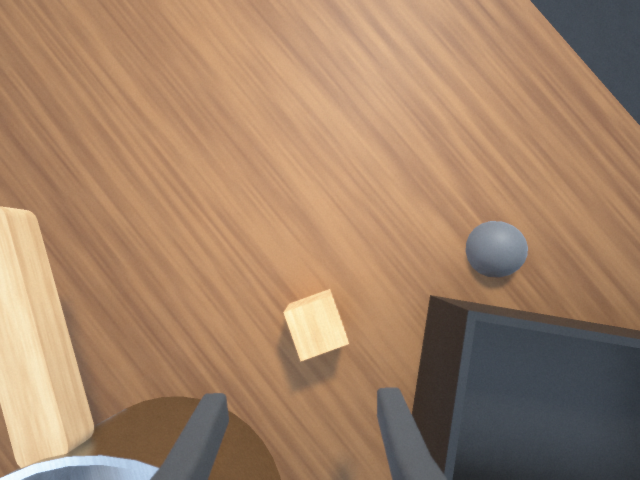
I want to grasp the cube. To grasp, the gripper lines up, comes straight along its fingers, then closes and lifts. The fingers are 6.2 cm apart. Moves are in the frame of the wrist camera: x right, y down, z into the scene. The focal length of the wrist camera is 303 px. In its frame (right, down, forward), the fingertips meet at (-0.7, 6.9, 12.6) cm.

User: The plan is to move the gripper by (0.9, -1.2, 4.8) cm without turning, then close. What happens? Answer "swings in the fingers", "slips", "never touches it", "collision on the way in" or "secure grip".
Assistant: secure grip

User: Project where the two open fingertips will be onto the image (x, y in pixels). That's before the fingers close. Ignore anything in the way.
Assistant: (268, 340) and (376, 337)

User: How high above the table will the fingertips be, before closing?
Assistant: 1.3 cm

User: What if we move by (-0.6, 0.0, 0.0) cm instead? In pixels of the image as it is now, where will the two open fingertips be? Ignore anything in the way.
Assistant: (212, 408) and (361, 403)

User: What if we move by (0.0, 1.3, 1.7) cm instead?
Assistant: (238, 416) and (370, 411)
